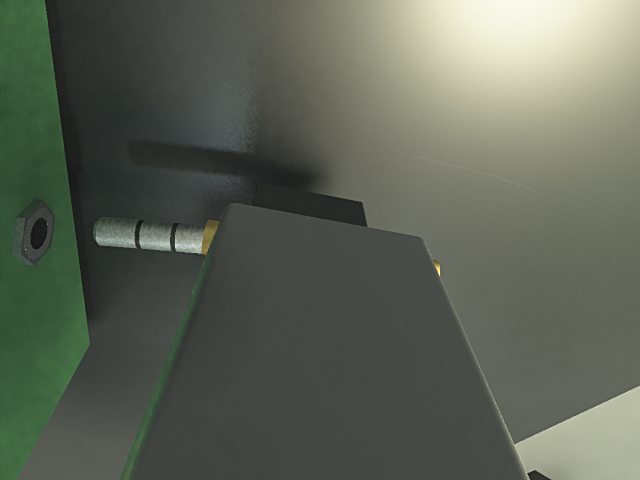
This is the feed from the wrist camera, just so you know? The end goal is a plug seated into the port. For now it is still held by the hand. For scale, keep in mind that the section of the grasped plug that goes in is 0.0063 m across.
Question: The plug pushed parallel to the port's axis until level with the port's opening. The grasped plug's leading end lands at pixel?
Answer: x=43, y=221
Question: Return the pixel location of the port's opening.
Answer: x=39, y=233
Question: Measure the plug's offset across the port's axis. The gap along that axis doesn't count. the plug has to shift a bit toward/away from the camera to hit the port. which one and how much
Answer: toward, 0.8 mm
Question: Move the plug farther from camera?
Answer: No
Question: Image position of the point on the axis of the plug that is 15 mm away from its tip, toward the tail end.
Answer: x=167, y=236
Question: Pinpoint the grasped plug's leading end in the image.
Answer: x=97, y=230
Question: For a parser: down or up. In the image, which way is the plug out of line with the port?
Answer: up
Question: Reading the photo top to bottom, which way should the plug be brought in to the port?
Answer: Toward the bottom
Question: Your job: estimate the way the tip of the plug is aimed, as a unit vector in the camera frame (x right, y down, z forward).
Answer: [-0.99, -0.08, -0.08]
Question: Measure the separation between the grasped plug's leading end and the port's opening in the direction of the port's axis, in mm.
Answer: 11.3 mm
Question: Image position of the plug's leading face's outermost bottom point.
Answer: x=96, y=240
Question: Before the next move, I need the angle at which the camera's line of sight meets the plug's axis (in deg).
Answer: 68°
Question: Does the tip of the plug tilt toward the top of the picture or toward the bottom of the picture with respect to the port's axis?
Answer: down
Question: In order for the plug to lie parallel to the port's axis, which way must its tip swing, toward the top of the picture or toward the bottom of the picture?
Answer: up
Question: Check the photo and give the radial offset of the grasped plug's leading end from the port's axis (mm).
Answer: 2.8 mm
